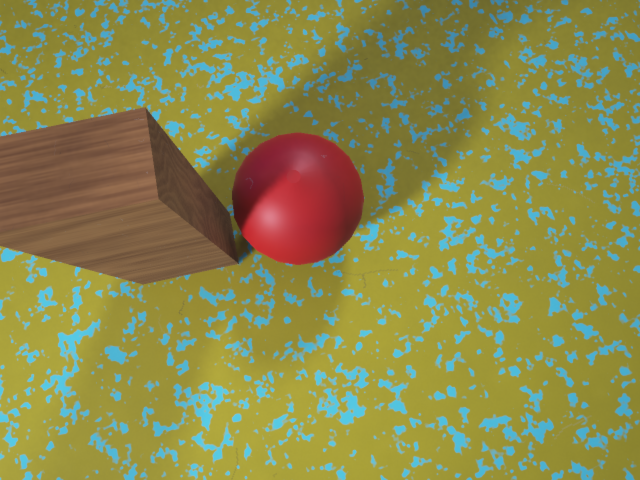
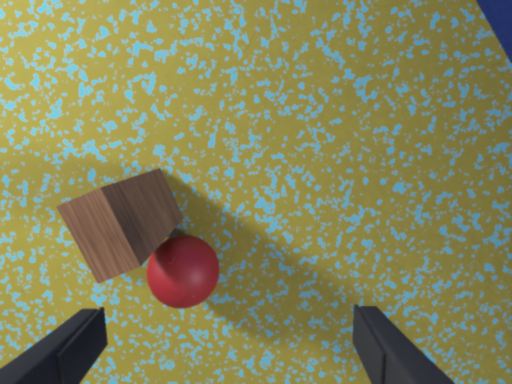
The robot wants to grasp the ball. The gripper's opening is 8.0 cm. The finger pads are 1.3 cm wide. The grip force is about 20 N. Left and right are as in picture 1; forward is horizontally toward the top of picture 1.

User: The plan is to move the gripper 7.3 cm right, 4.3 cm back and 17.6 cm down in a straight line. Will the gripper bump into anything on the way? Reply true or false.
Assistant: true
